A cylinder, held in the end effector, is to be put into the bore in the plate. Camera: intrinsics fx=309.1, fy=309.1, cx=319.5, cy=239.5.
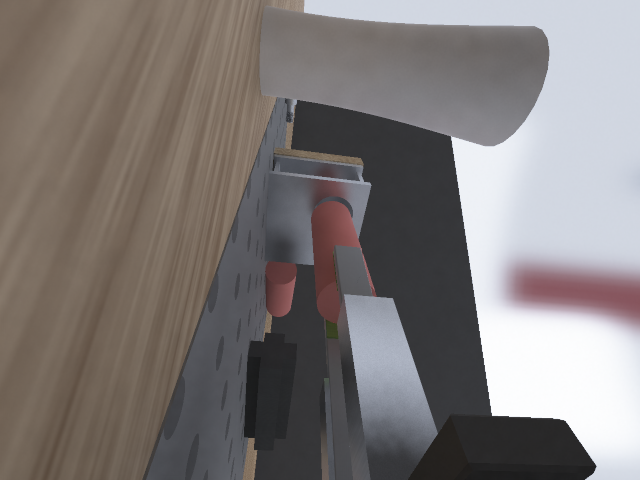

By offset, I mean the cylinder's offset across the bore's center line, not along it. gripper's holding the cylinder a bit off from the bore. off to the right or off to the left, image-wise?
to the left
